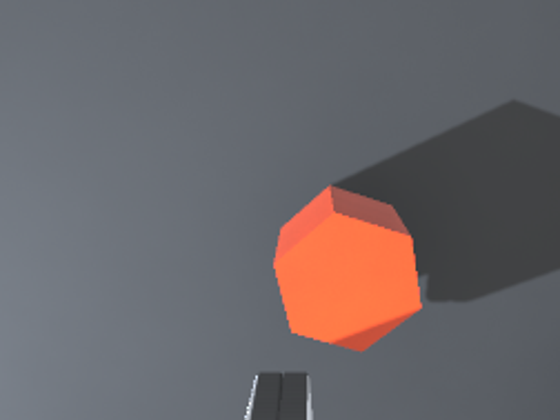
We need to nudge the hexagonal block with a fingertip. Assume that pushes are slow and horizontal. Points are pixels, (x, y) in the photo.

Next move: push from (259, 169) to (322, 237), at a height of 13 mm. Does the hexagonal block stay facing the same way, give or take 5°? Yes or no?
Yes
